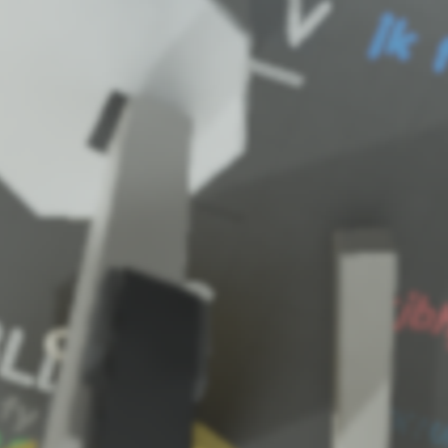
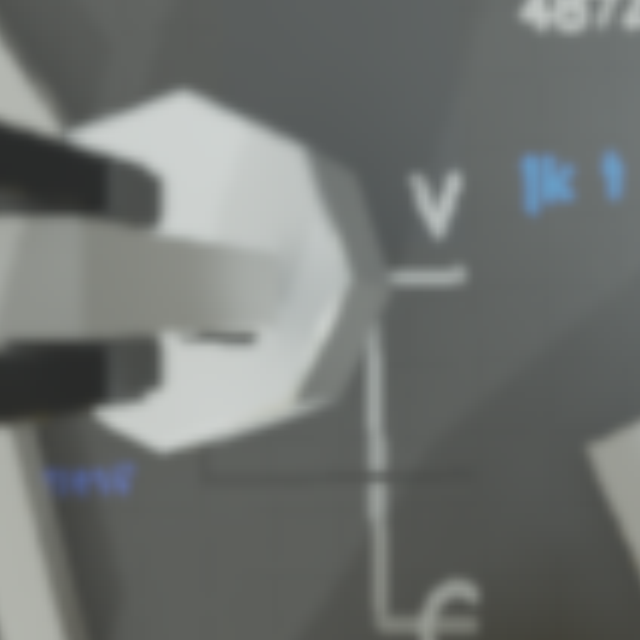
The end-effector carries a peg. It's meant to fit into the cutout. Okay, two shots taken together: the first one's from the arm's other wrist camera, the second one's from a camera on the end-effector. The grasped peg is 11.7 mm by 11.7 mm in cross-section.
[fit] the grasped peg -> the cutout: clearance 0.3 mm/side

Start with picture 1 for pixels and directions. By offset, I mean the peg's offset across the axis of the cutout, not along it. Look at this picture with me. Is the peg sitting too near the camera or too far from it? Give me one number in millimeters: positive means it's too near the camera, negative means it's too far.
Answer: +1 mm

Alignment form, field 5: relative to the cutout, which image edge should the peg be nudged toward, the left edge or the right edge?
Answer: Left edge

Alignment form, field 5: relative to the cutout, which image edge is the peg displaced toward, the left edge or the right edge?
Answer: Right edge
